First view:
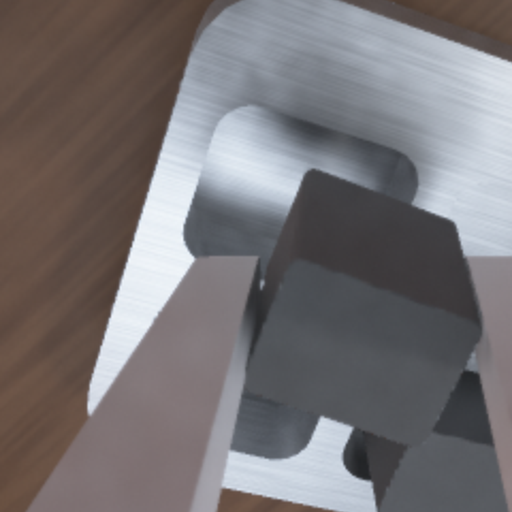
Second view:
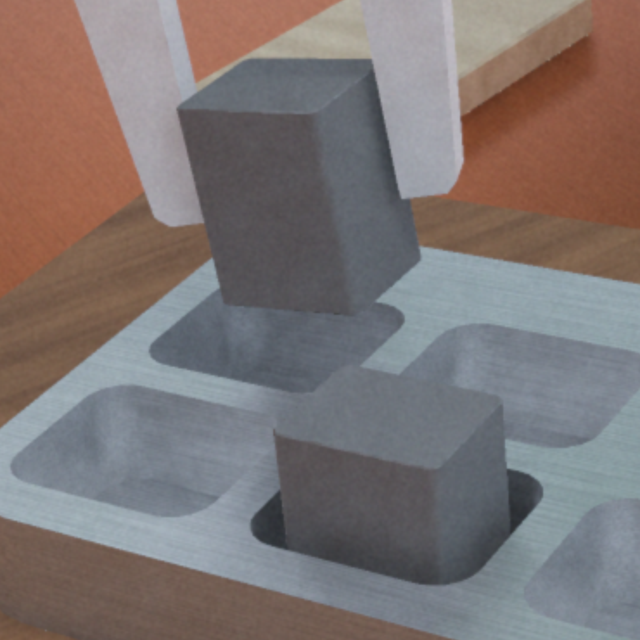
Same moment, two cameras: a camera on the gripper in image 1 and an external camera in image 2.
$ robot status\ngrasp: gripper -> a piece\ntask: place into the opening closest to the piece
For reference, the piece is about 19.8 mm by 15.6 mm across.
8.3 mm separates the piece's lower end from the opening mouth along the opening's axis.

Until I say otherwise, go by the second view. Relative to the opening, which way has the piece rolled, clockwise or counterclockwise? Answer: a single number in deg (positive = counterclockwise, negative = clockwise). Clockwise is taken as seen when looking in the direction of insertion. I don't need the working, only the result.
-1
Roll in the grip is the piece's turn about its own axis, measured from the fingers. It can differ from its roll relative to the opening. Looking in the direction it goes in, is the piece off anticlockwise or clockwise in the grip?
clockwise
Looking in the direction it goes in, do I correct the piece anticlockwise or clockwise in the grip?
anticlockwise
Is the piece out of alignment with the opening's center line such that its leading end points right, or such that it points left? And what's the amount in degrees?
Right, 6°
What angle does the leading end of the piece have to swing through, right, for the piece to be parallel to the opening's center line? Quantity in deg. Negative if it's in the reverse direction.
-6
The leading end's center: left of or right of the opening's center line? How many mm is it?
Right, 6.2 mm
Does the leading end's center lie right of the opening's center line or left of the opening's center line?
Right
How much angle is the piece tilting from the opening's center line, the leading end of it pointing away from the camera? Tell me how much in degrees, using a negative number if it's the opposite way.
-4
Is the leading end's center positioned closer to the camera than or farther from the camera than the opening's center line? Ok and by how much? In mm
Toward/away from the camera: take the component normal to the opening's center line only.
Closer, 3.6 mm
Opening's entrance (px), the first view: [301, 208]
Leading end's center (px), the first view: [360, 249]
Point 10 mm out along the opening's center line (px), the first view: [305, 243]
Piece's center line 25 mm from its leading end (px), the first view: [360, 357]
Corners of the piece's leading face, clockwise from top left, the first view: [307, 165], [460, 222], [409, 326], [263, 274]
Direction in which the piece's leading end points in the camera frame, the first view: [0.00, -0.38, 0.92]
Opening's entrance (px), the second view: [276, 334]
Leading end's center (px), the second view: [322, 281]
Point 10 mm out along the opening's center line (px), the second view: [268, 261]
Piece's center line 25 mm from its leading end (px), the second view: [279, 85]
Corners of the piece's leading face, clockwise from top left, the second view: [219, 305], [289, 248], [425, 257], [358, 317]
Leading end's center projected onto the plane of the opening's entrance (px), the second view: [328, 342]
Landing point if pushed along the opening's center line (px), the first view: [353, 220]
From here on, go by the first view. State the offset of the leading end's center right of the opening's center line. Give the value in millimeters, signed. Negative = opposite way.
6.5
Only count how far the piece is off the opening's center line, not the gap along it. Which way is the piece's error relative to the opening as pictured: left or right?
Right
